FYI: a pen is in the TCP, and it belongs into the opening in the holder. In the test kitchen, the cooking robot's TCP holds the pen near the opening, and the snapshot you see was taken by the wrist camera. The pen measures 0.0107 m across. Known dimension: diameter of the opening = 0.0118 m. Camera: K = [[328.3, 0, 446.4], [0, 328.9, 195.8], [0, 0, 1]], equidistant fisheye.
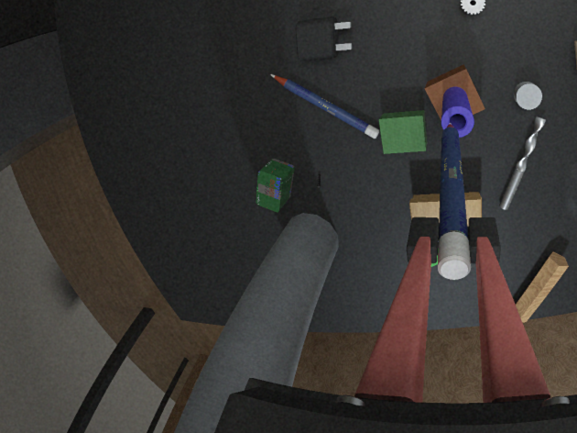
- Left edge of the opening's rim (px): (449, 122)
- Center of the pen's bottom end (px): (449, 123)
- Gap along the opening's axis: 1.5 mm
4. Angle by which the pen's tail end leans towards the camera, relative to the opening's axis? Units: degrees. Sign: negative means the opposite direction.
-2
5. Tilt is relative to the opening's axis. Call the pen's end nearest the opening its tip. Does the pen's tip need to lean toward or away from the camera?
It needs to lean away from the camera.
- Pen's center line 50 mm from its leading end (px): (450, 152)
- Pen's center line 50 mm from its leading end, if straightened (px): (450, 149)
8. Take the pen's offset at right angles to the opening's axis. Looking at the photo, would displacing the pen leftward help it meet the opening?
No
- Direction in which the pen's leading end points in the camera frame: [0.00, -0.52, 0.85]
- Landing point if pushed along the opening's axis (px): (449, 122)
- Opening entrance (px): (457, 122)
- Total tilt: 2 degrees
